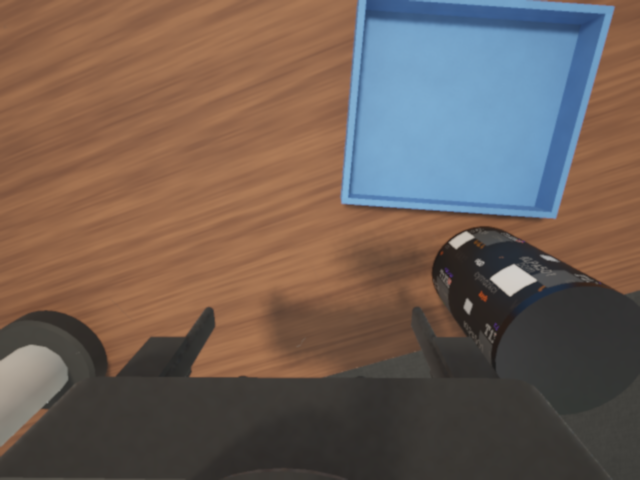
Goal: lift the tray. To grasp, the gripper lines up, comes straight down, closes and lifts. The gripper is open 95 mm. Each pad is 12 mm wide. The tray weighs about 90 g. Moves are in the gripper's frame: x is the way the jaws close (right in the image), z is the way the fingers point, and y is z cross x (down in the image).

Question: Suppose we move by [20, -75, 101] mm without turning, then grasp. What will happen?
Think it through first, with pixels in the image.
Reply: Open fingertips: [277, 149] and [413, 147]
Their height above the table: 9 mm
Way in: clear.
The fingers overlap it by 14 mm from their tips.
Width at the pads: 4 mm
Once gripped, the pads press on it about 5° from head-on.
Weight: about 90 g
Center of mass: [456, 114], 77 mm horizontally from the middle of where it's gripped
The pads can hold that.
Answer: It's held firmly, and lifts cleanly.

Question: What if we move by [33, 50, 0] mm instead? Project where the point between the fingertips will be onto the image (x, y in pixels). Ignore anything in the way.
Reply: [376, 401]

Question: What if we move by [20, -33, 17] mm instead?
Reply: [353, 242]
